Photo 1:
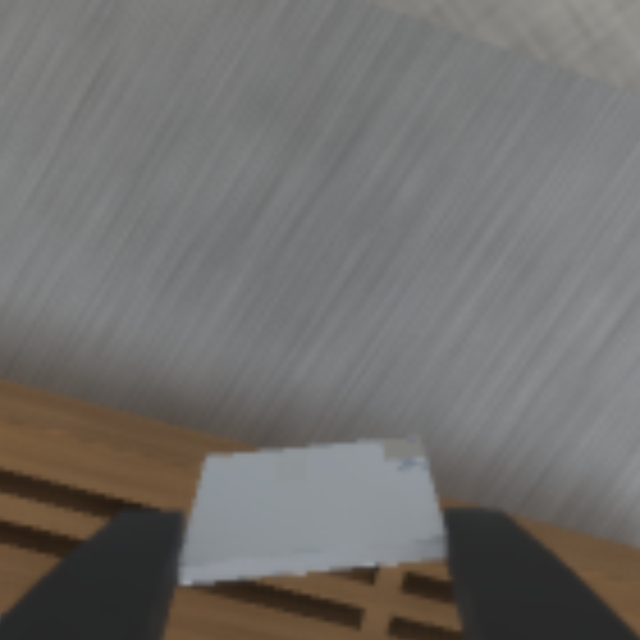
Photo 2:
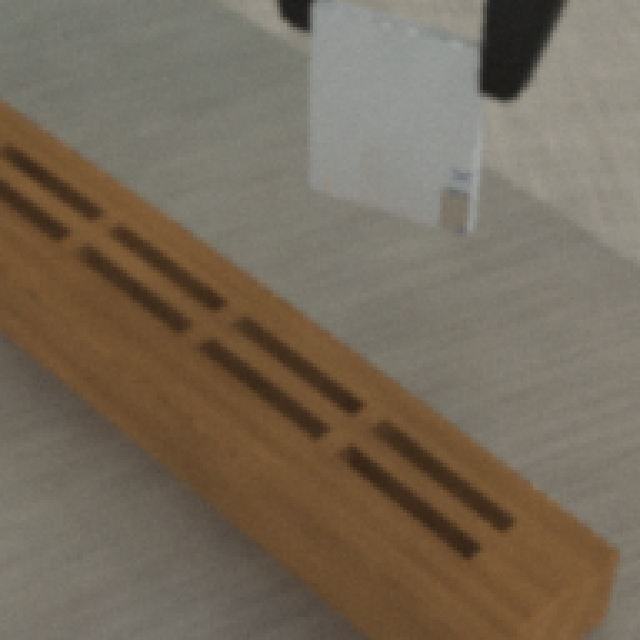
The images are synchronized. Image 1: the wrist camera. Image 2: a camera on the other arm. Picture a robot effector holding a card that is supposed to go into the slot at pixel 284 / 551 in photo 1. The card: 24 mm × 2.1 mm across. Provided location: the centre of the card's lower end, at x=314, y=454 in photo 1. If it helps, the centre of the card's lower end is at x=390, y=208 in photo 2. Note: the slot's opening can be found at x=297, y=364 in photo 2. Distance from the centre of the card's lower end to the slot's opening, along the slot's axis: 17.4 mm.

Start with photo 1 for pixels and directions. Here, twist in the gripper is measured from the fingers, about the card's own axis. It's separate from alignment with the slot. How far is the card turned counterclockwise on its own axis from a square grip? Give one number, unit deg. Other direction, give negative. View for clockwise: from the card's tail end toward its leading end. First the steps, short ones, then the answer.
Across its leading end, its midline runs from x=207, y=464 to x=420, y=444
Square in the fingers, that would run from x=206, y=454 to x=420, y=454
So it's rolled about 6° counterclockwise
So: +6
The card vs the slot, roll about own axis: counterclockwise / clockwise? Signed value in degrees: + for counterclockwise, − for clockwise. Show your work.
Across its leading end, its midline runs from x=207, y=464 to x=420, y=444
Matched to the slot, that would run from x=209, y=426 to x=416, y=481
So it's rolled about 21° counterclockwise
So: +21
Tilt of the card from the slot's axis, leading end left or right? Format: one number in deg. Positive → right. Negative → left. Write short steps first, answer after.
Leading end at x=314, y=454
30 mm back along its center line: x=314, y=553
If it were straight, that would be at x=314, y=553
The difference has a component of 0.0 px left
At about 11.05 px/mm, that's 0.0 / 11.05 = 0.0 mm
Its tail end leans asin(0.0 / 30) = 0° that way
So: 0
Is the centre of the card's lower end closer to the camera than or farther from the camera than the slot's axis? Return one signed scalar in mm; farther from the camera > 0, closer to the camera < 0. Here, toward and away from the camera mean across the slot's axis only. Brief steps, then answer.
Photo 1: leading end at x=314, y=454, slot at x=284, y=551
Photo 2: leading end at x=390, y=208, slot at x=297, y=364
Let g be the gap along the axis, d the offset away from photo 1's camera, and s the offset to the right in photo 1
s ≈ 3.2 mm
In photo 1 it looks -11.1 mm out along the axis: 0.37 g + 0.93 d - 0.02 s = -11.1
In photo 2 it looks 22.1 mm out along the axis: 0.7 g - 0.59 d - 0.39 s = 22.1
Solving: g = 17.5 mm, d = -18.8 mm
So: -18.8
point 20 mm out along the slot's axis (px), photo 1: x=280, y=615
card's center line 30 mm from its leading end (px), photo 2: x=399, y=34
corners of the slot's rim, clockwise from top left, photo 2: x=229, y=324, x=245, y=314, x=367, y=405, x=350, y=416
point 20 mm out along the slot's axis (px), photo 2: x=297, y=259
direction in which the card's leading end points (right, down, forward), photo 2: [0.00, 0.52, 0.85]
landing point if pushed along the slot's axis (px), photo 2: x=386, y=297
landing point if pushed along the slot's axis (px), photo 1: x=314, y=413
